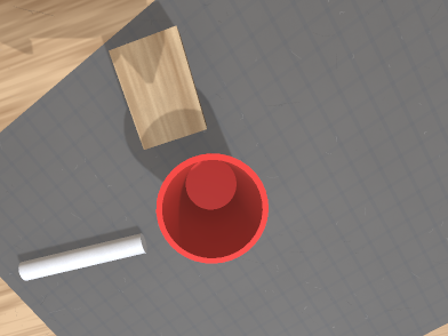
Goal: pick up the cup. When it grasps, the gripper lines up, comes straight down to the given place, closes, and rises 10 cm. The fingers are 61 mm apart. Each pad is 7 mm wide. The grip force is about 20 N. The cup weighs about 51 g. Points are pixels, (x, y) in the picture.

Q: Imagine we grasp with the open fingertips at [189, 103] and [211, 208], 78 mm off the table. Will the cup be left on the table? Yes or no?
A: No
